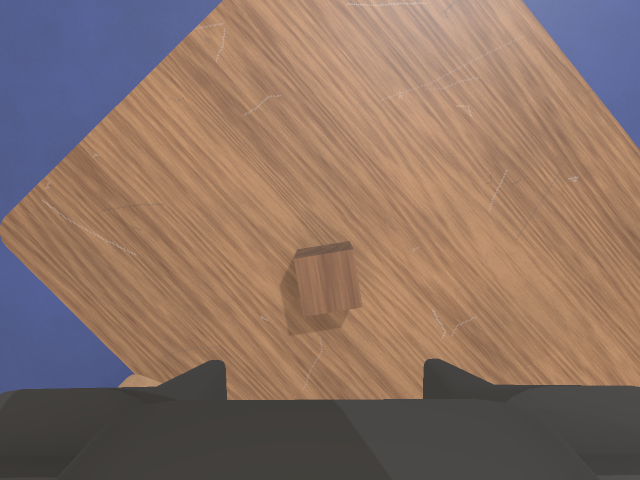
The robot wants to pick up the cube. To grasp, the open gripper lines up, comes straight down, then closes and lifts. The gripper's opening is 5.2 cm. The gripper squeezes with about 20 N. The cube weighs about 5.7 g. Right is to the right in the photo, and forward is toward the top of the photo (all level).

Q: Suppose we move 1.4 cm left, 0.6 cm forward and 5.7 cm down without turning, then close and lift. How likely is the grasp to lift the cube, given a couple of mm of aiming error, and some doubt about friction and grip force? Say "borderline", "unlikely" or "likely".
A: borderline

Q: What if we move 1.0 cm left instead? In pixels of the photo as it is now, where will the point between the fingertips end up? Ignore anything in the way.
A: (286, 384)

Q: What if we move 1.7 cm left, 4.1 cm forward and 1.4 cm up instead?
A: (246, 238)

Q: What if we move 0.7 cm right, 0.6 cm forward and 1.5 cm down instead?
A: (347, 340)

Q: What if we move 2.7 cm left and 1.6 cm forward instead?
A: (222, 326)

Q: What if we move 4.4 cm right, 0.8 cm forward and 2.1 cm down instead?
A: (467, 327)

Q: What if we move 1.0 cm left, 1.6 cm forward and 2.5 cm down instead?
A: (292, 300)

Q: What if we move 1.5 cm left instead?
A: (268, 384)
